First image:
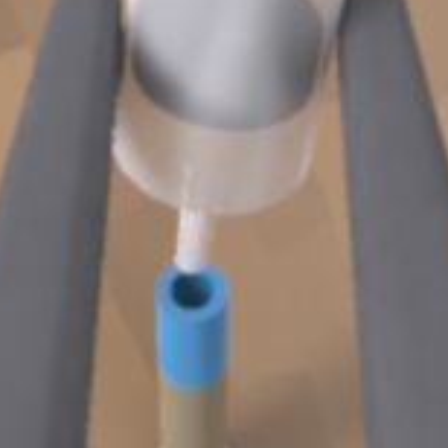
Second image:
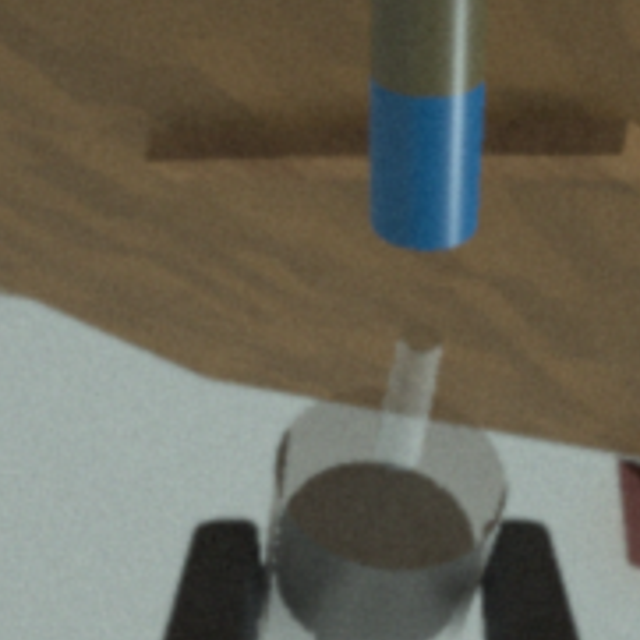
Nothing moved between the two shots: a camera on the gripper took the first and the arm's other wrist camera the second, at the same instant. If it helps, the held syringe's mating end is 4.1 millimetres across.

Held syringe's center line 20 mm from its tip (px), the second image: [387, 491]
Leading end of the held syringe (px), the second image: [421, 337]
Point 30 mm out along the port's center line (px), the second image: [415, 500]
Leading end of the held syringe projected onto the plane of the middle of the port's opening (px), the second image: [424, 241]
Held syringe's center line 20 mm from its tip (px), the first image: [214, 120]
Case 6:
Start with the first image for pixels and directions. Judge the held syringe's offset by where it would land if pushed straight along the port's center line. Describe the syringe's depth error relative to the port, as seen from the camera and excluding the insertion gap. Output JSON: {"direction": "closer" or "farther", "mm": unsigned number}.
{"direction": "closer", "mm": 3}
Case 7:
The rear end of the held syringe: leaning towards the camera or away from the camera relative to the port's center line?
Away
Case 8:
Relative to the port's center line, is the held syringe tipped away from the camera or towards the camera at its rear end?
Away
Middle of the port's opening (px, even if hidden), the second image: [423, 221]
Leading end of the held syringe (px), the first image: [191, 261]
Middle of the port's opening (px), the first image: [192, 289]
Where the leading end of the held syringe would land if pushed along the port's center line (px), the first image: [191, 312]
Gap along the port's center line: 9 mm
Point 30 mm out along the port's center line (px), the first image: [189, 111]
